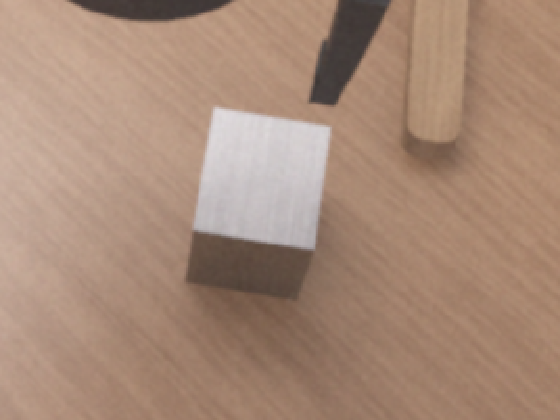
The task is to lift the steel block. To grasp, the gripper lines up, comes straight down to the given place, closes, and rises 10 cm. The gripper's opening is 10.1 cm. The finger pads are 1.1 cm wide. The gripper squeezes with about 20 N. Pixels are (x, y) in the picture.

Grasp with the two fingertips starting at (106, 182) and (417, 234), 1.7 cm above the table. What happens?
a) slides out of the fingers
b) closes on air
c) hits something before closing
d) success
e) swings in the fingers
d
